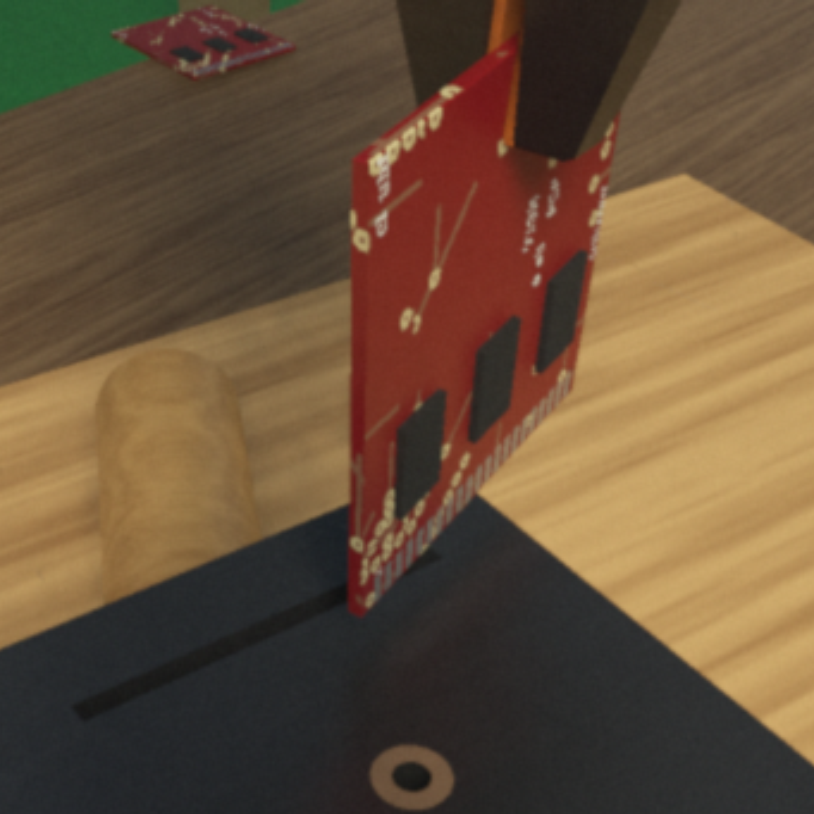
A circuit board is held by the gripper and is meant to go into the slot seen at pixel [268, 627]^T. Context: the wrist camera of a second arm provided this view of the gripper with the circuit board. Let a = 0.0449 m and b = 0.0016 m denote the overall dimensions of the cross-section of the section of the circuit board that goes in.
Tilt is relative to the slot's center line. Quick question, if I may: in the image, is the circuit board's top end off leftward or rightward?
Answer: It is off 3° leftward.
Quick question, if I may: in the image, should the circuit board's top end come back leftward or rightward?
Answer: It should come back 3° rightward.
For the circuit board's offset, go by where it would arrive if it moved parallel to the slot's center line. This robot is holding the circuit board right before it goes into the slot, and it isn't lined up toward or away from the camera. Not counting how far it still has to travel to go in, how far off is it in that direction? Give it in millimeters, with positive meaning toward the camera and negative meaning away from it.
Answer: -18 mm
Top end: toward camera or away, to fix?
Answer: away
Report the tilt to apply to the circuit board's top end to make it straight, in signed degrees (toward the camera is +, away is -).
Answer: -5°
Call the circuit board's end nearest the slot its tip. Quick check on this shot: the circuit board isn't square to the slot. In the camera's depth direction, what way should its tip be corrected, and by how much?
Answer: Toward the camera, 5°
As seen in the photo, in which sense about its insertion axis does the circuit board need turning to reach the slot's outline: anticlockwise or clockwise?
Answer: clockwise
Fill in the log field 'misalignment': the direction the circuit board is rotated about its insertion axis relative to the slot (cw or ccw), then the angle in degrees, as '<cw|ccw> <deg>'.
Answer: ccw 19
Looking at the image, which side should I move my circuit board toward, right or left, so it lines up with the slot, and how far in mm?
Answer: Left, 20 mm
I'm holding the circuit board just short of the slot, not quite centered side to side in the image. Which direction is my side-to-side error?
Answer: Rightward.
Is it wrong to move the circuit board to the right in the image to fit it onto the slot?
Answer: Yes
